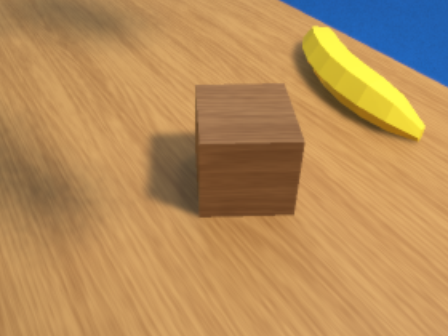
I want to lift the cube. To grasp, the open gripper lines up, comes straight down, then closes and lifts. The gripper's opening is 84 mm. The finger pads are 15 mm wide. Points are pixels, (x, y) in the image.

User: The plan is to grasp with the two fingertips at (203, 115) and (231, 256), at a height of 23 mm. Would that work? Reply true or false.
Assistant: true
